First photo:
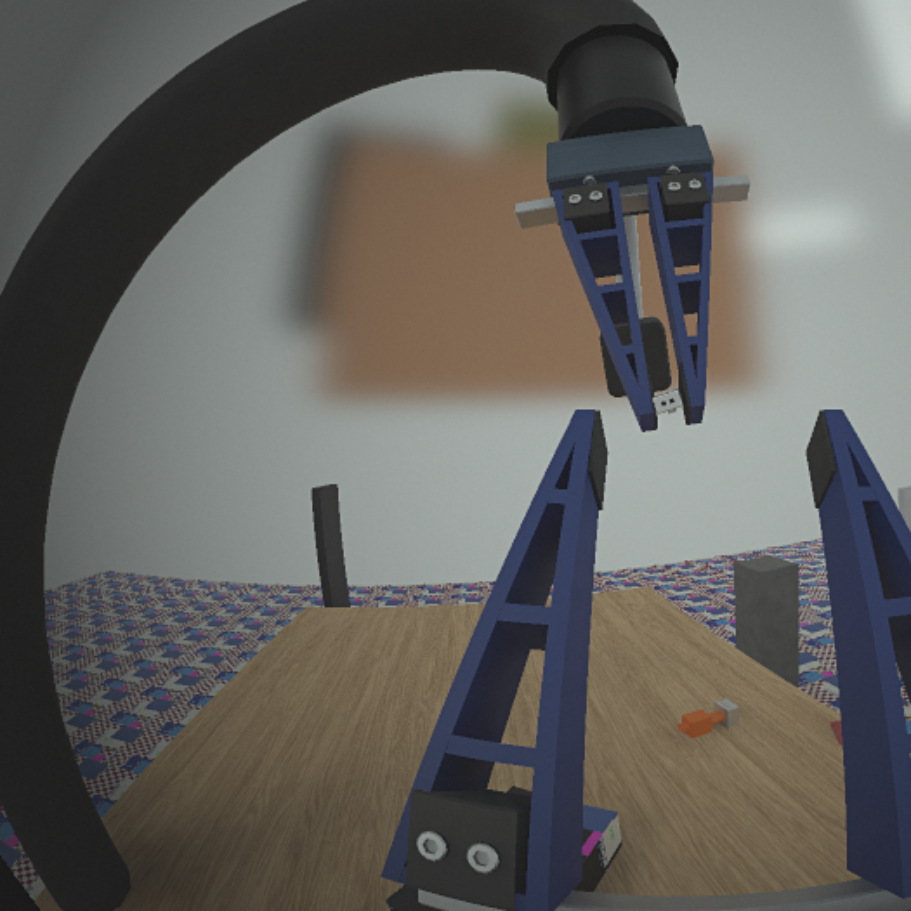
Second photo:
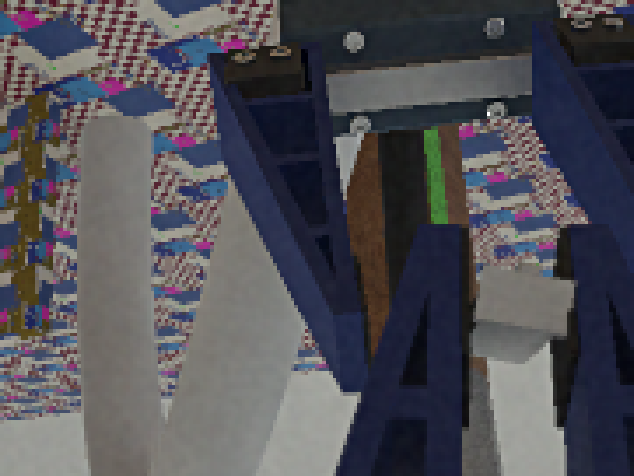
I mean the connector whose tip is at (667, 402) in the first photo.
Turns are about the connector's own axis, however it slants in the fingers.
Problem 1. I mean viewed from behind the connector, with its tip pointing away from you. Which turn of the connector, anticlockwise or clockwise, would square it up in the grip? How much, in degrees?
10.2 degrees anticlockwise

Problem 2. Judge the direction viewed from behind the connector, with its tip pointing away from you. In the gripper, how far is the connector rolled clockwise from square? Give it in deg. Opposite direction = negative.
10.2

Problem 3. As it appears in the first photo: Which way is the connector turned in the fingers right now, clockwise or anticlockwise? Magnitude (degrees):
10.2 degrees anticlockwise

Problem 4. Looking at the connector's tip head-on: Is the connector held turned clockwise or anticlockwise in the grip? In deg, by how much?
10.2 degrees anticlockwise
